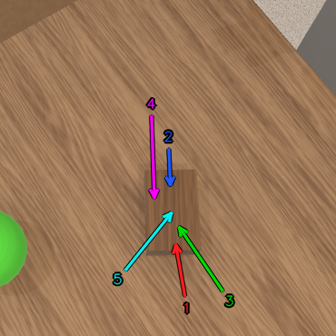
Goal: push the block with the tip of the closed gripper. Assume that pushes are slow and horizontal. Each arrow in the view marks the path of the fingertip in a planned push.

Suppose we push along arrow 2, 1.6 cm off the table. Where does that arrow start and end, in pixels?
From [168, 149] to [170, 184]

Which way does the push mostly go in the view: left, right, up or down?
down

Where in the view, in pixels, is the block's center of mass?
[170, 213]

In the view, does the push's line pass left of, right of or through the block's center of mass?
Through it

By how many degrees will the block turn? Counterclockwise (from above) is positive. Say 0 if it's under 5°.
0
